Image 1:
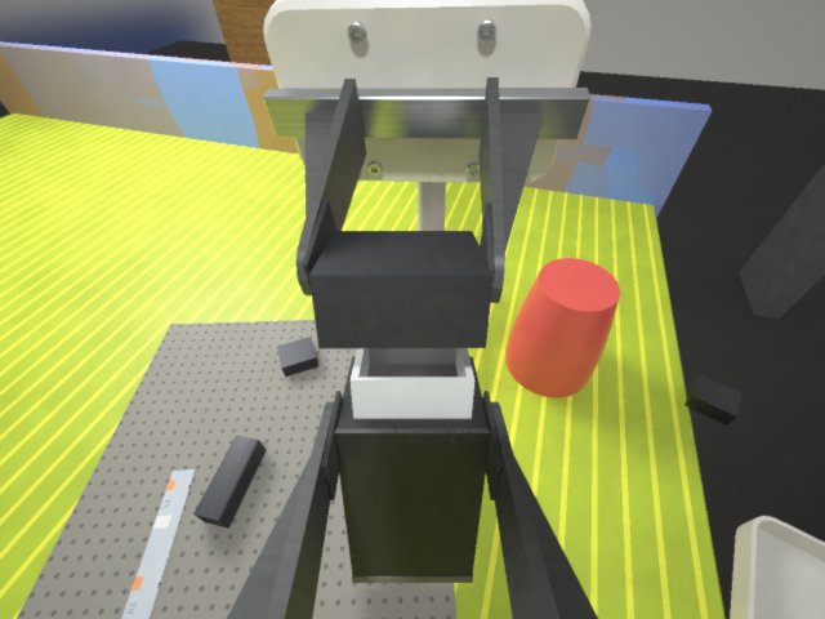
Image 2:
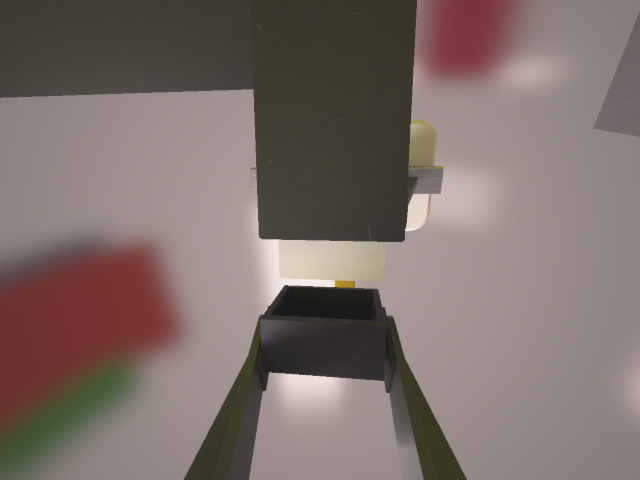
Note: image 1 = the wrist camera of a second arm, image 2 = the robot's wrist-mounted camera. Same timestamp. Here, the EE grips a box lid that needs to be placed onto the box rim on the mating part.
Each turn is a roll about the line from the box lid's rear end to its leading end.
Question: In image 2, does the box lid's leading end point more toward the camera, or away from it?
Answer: toward

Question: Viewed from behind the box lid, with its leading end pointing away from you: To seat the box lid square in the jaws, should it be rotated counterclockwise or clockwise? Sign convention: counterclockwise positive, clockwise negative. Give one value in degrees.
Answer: -5.5

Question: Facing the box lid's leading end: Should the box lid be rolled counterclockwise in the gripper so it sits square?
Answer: yes

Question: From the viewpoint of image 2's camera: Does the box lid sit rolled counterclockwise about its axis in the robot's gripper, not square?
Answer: no

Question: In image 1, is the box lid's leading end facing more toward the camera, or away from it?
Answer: away
